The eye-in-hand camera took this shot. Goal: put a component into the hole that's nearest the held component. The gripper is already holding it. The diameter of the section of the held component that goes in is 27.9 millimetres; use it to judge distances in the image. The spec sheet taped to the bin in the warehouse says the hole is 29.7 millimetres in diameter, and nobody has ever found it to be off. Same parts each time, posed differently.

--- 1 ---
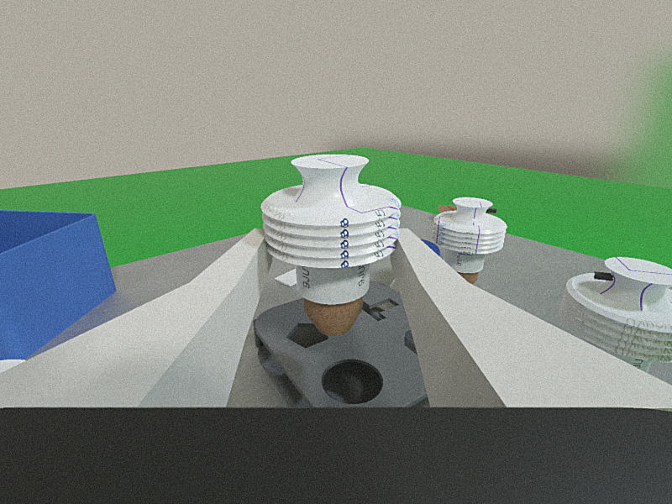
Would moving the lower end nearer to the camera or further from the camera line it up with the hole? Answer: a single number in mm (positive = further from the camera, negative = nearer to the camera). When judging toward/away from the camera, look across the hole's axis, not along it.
-4.7
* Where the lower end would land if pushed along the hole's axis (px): (334, 373)

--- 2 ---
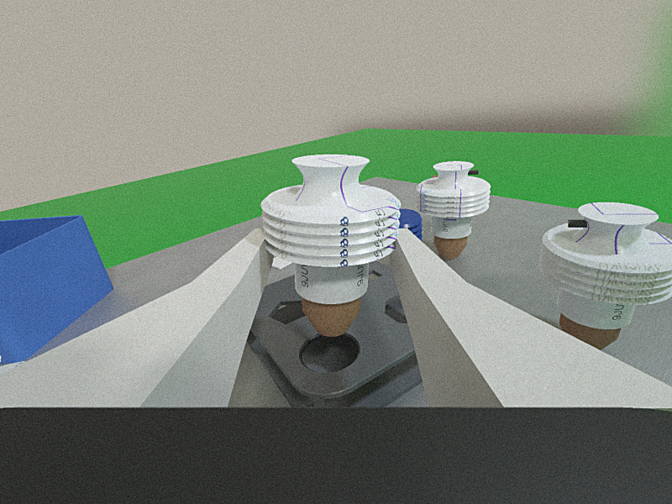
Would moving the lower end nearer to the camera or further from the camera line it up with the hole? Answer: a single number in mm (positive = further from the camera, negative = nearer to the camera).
+2.9
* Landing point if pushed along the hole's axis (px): (335, 353)

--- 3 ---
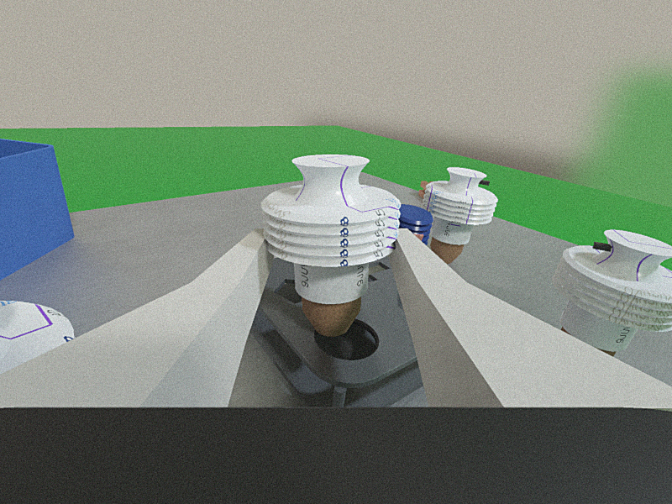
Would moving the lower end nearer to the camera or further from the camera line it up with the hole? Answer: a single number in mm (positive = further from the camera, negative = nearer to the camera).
-3.3
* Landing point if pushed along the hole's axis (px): (331, 330)

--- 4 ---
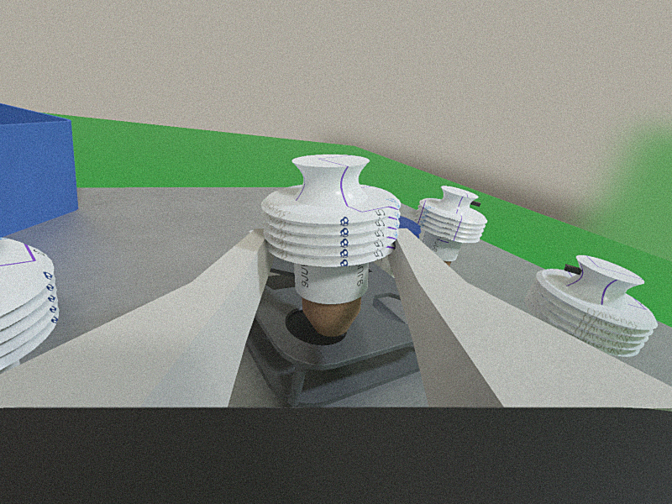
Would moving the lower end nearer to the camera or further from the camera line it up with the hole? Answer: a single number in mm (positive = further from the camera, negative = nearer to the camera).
+3.3
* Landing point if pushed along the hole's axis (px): (330, 332)
